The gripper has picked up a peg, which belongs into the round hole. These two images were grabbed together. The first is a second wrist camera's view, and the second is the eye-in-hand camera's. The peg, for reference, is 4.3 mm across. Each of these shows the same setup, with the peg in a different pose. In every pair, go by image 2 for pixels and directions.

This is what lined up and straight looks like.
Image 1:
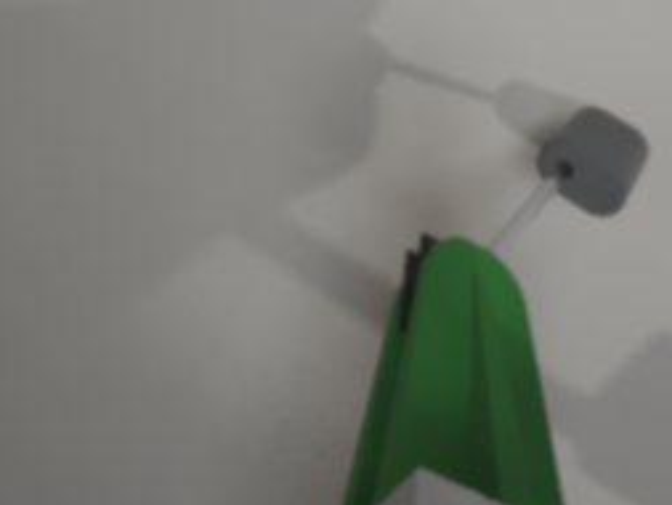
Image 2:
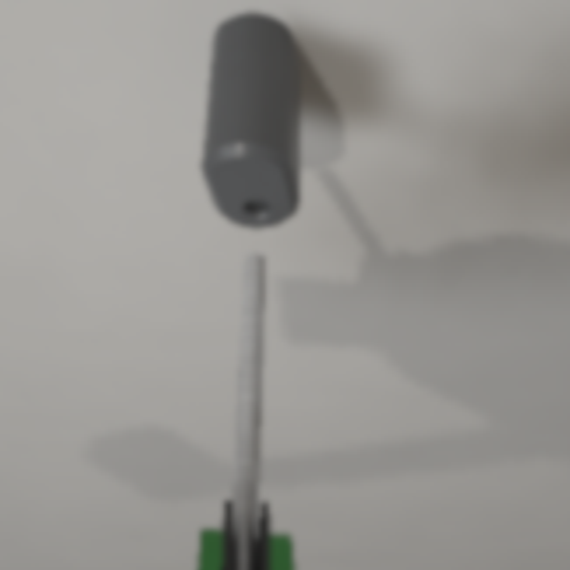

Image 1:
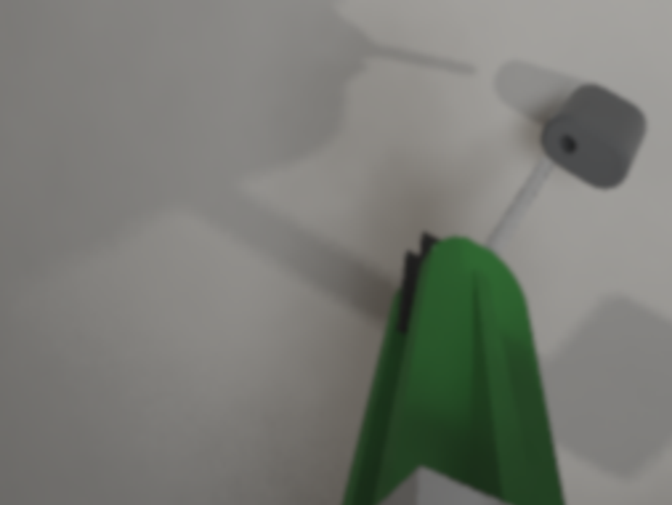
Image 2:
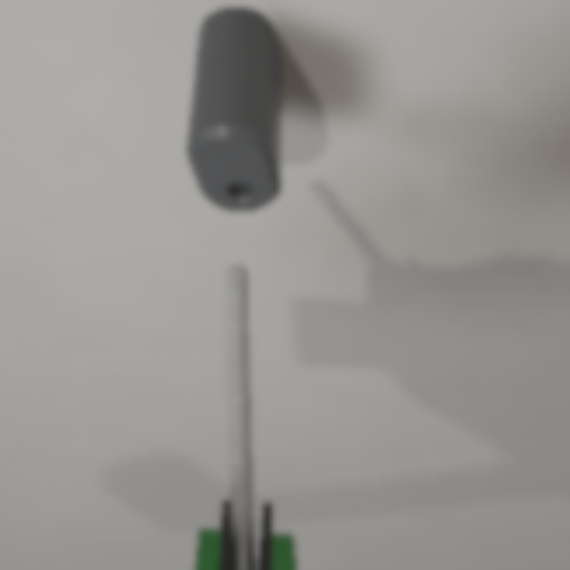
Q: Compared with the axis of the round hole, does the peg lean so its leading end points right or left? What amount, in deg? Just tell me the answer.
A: left, 3°

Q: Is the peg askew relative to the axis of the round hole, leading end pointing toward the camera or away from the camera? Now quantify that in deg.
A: away, 3°

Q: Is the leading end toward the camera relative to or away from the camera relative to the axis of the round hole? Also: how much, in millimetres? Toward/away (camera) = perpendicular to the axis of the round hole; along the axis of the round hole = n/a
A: away, 1.4 mm

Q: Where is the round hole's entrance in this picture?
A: (240, 192)

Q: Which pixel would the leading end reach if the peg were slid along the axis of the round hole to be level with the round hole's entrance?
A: (240, 196)

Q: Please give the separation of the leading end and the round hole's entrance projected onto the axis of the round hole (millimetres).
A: 17.8 mm

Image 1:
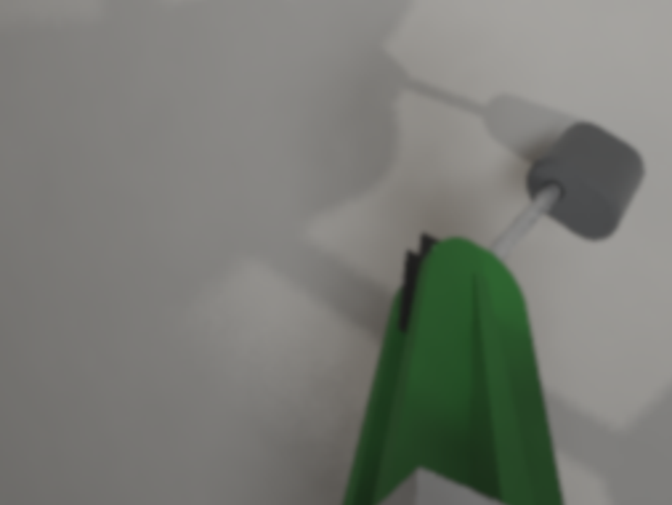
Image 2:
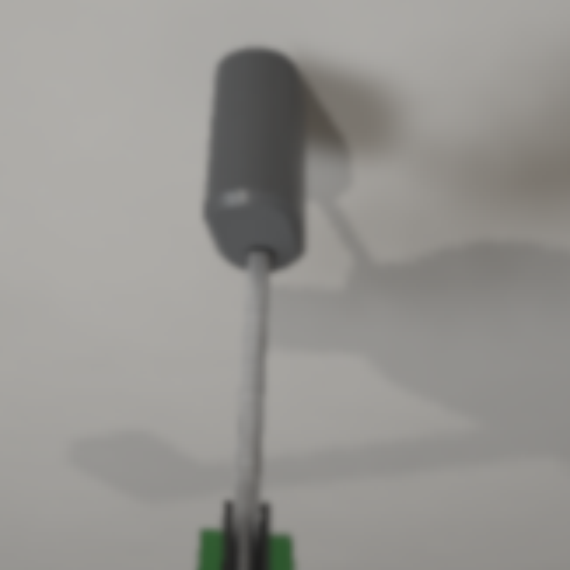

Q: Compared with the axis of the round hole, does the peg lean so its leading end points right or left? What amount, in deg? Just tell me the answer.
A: right, 1°

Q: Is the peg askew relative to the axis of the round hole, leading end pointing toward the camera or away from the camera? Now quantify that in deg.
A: toward, 1°

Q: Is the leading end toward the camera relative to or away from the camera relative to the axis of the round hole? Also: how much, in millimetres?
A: toward, 0.1 mm

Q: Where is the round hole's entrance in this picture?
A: (261, 254)

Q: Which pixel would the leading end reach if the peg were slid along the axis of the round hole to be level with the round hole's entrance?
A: (259, 254)

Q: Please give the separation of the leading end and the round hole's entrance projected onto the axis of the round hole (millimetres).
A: 0.2 mm

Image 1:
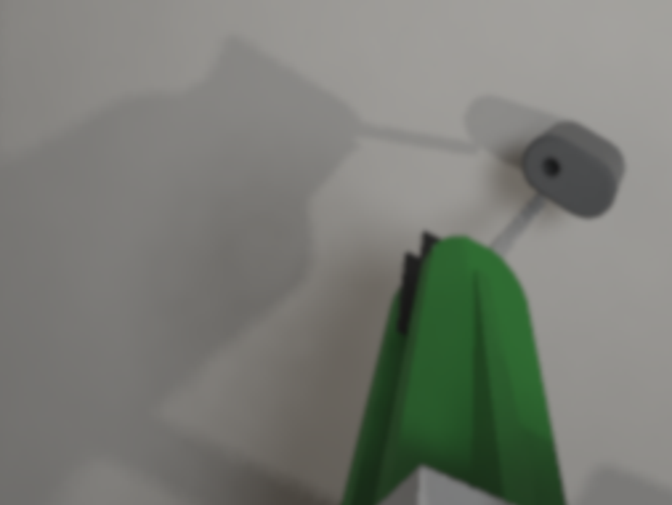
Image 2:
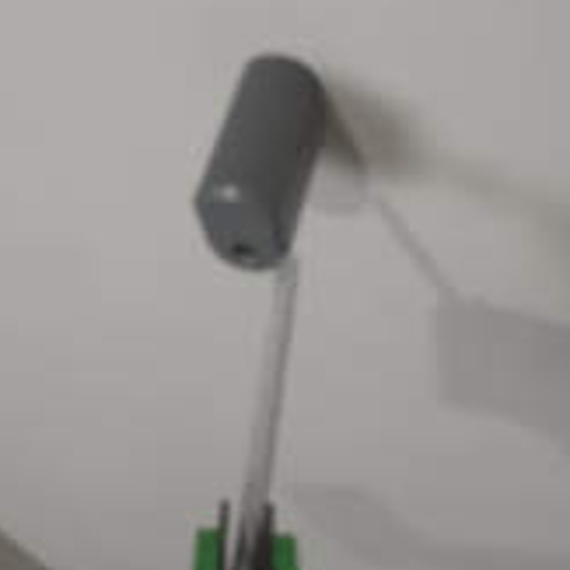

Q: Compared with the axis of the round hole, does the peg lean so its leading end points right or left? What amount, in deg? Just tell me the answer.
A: left, 7°

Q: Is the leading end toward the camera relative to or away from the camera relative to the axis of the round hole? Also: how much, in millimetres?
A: toward, 4.7 mm

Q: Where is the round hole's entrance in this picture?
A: (245, 252)

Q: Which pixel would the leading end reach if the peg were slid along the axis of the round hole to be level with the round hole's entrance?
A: (291, 254)

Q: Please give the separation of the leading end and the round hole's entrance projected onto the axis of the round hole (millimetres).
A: 1.3 mm

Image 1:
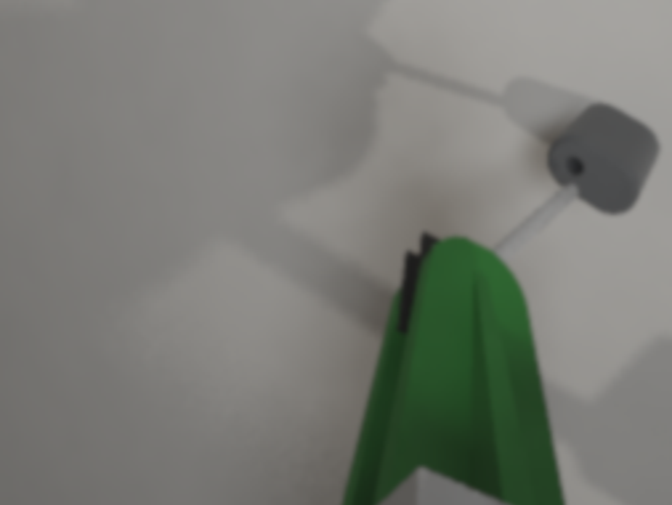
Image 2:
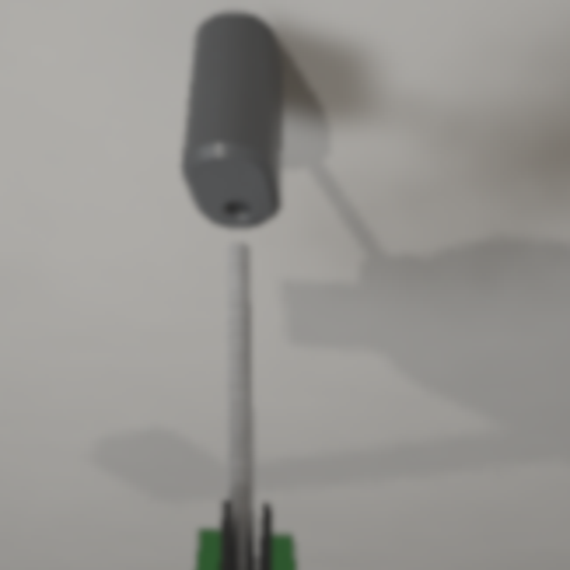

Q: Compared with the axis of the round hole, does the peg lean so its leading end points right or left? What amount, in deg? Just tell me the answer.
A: left, 3°

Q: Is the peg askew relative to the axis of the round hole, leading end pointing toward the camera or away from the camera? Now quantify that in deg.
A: toward, 5°

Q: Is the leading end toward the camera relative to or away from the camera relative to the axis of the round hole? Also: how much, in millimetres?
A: toward, 3.4 mm

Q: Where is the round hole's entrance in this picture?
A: (238, 210)

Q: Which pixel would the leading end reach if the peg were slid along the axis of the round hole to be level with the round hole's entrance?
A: (240, 200)

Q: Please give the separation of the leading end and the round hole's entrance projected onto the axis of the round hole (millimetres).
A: 10.5 mm
